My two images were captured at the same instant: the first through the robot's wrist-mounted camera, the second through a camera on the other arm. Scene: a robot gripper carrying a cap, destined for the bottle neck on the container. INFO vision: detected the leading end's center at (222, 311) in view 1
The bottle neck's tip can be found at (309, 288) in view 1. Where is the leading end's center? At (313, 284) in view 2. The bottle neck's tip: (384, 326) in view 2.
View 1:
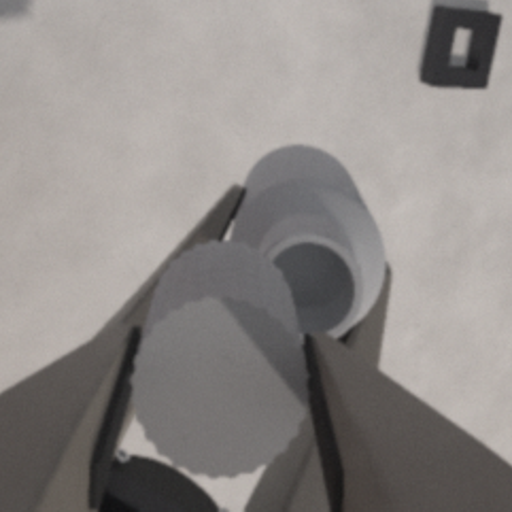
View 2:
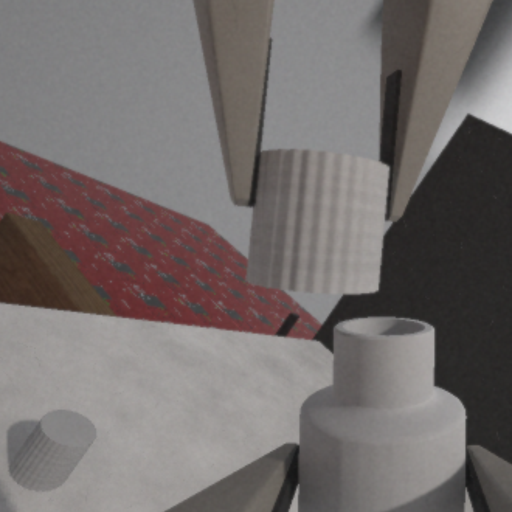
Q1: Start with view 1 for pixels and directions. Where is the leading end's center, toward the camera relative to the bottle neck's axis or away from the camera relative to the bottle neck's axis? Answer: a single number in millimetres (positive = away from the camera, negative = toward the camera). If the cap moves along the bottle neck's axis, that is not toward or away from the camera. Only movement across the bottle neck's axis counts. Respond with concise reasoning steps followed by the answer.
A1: View 1: leading end at (222, 311), bottle neck at (309, 288)
View 2: leading end at (313, 284), bottle neck at (384, 326)
Let g be the gap along the axis, d the offset away from view 1's camera, and s the offset to the right in view 1
s ≈ -17.5 mm
In view 1 it looks 2.7 mm out along the axis: 0.35 g + 0.92 d + 0.16 s = 2.7
In view 2 it looks 8.6 mm out along the axis: 0.98 g - 0.18 d + 0.08 s = 8.6
Solving: g = 10.6 mm, d = 2.0 mm
Answer: 2.0
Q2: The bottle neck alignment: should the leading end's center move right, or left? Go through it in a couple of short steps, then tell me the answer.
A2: Leading end at (222, 311), bottle neck at (309, 288)
Gap along the axis ≈ 10.6 mm
Pushed straight on, it lands at (227, 290)
Its miss has a component of 82.3 px left
Scale that way ≈ 4.71 px/mm
Offset = 82.3 / 4.71 = 17.5 mm
Answer: right
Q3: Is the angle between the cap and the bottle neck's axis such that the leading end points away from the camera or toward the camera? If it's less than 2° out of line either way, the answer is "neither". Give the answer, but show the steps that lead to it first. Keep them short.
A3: Leading end at (222, 311)
20 mm back along its center line: (220, 365)
If it were straight, that would be at (212, 362)
The difference has a component of 2.7 px away from the camera
At about 6.2 px/mm, that's 2.7 / 6.2 = 0.4 mm
Its back end leans asin(0.4 / 20) = 1° that way, so its leading end points toward the camera
Answer: neither
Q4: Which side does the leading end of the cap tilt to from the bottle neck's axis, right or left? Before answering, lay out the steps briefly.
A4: Leading end at (222, 311)
20 mm back along its center line: (220, 365)
If it were straight, that would be at (212, 362)
The difference has a component of 8.7 px right
At about 6.0 px/mm, that's 8.7 / 6.0 = 1.4 mm
Its back end leans asin(1.4 / 20) = 4° that way, so its leading end points left
Answer: left
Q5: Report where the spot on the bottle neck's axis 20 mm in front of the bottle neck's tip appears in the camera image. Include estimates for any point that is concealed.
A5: (314, 331)
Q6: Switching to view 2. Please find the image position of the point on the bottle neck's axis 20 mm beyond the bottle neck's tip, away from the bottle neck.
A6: (385, 240)
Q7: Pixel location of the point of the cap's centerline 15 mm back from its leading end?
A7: (320, 214)
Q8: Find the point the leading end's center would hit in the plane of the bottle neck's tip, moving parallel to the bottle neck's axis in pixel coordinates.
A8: (312, 333)
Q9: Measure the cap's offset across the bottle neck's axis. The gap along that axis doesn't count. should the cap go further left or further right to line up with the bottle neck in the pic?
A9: further right
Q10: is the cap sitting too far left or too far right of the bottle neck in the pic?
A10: too far left
